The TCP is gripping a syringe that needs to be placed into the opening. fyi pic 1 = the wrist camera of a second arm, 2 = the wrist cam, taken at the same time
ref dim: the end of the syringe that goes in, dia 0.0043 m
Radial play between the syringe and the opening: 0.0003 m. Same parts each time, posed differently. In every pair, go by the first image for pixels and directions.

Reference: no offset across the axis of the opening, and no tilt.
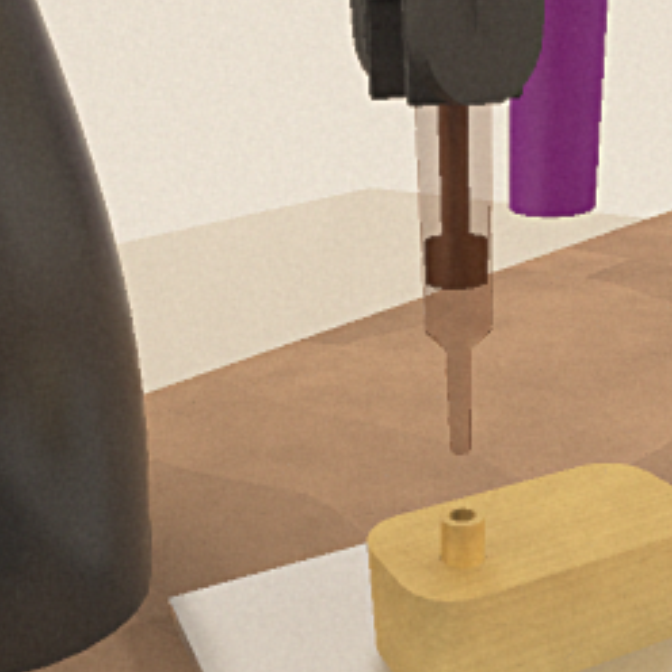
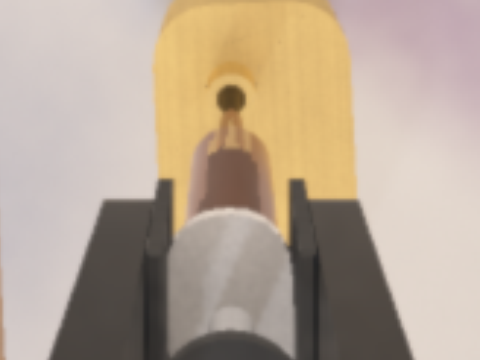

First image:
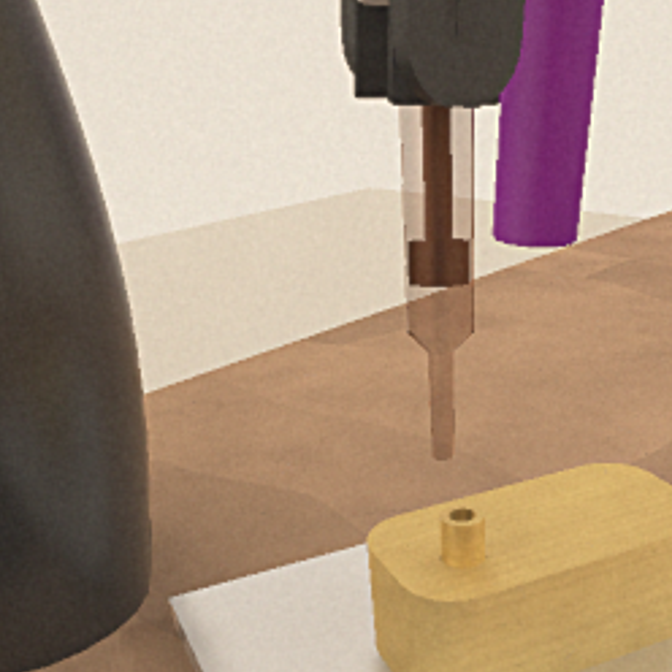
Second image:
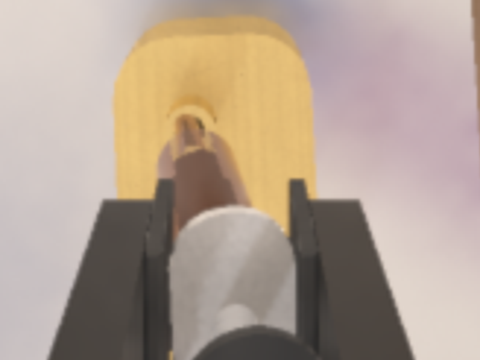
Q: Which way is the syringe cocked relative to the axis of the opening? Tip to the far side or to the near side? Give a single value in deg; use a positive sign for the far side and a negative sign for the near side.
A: -7

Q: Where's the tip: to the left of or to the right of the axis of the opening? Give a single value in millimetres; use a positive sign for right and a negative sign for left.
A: -3.0

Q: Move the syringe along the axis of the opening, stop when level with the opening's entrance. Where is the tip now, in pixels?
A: (445,519)

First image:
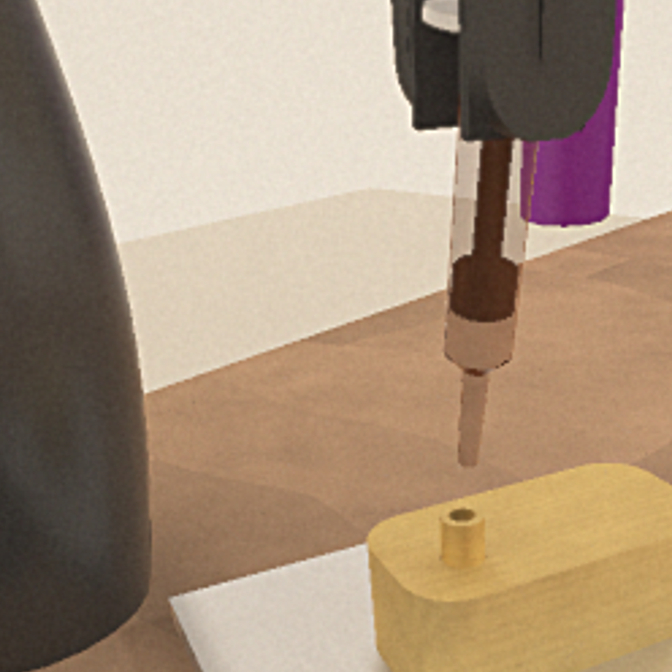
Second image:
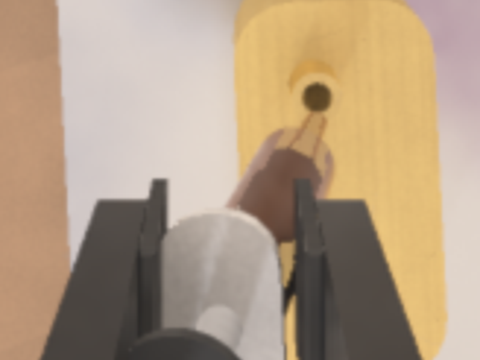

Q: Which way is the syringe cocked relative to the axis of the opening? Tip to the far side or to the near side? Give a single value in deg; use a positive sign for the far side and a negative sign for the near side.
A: 11

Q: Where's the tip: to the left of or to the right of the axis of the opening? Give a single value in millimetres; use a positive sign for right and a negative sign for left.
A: 1.1

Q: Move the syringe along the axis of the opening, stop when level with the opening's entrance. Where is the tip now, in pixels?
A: (468,516)

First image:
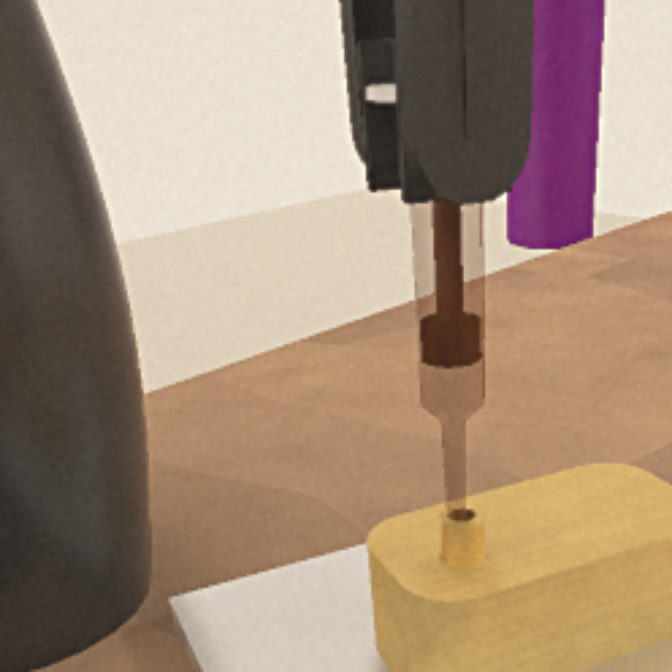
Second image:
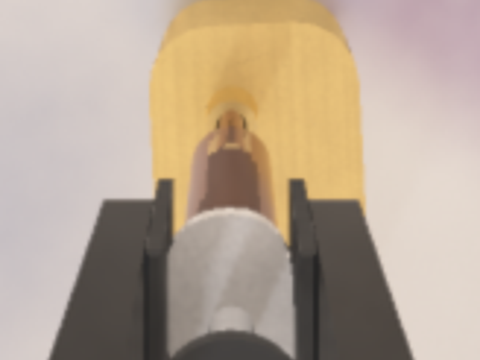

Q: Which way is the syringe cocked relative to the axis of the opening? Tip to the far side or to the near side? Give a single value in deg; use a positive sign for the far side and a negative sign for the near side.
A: -1

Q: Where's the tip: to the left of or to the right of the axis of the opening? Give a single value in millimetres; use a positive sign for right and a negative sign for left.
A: -1.0

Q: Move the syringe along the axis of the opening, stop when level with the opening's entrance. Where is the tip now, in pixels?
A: (456,516)
